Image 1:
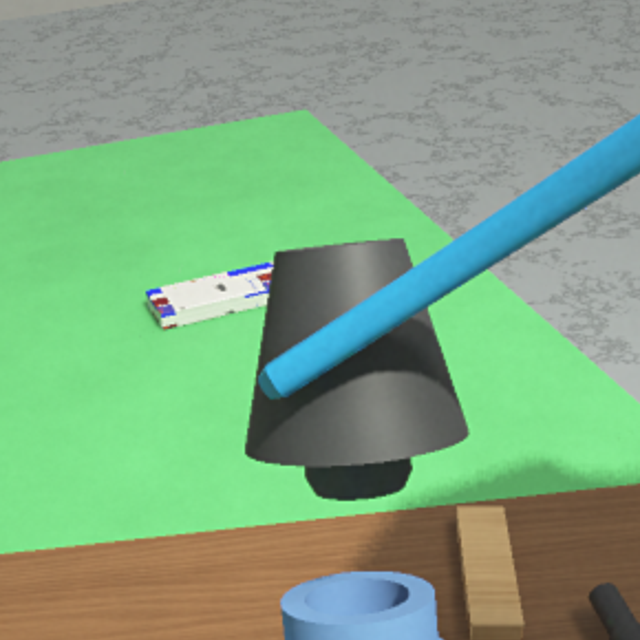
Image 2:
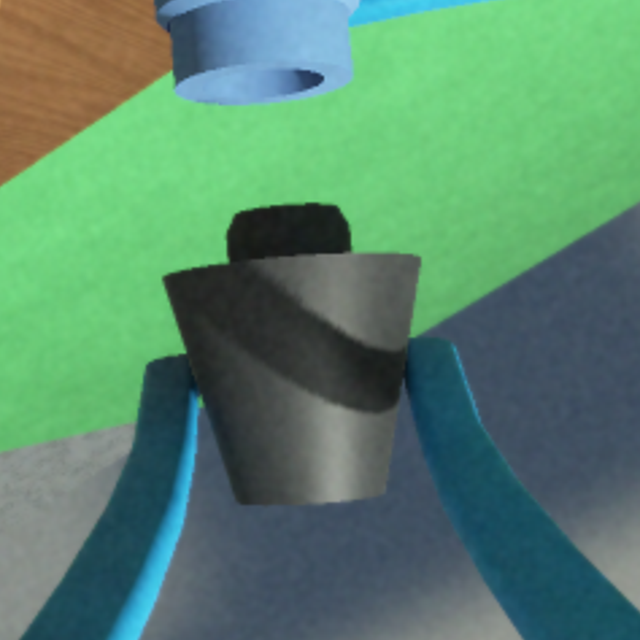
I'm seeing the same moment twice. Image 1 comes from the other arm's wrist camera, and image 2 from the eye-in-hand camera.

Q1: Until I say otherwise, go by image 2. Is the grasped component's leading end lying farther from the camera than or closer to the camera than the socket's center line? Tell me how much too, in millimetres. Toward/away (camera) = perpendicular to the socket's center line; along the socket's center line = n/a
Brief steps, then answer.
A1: Image 2: tip at (285,211), socket at (263,84)
Image 1: tip at (359,488), socket at (357,596)
Let g be the gap along the axis, d the offset away from image 2's camera, and s the offset to the right in image 2
s ≈ 1.2 mm
In image 2 it looks 13.4 mm out along the axis: 0.97 g + 0.23 d = 13.4
In image 1 it looks 1.5 mm across the axis (right is positive): -0.97 d - 0.25 s = 1.5
Solving: g = 14.3 mm, d = -1.9 mm
Answer: 1.9 mm closer
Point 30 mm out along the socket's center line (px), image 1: (335,357)
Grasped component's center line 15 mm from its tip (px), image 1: (349,365)
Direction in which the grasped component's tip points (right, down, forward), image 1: [0.10, 0.97, 0.21]
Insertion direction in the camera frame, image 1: [0.10, 0.97, 0.21]
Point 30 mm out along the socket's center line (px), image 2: (286,366)
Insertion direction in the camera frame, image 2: [-0.07, -0.98, 0.19]
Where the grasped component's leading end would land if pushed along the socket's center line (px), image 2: (274,79)
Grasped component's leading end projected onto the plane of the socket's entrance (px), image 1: (369,599)
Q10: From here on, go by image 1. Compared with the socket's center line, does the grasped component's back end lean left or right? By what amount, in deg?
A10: 0 degrees
